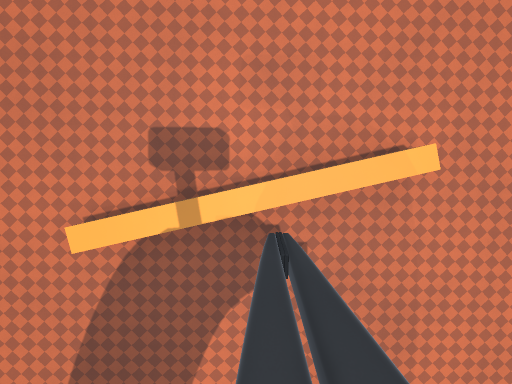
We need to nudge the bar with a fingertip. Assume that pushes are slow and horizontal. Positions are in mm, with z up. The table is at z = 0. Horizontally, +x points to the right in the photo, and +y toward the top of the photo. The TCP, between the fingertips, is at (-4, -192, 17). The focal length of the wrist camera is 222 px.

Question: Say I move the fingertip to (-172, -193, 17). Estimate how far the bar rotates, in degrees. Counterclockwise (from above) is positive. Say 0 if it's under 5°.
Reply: 0

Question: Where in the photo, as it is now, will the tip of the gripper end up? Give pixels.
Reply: (37, 245)
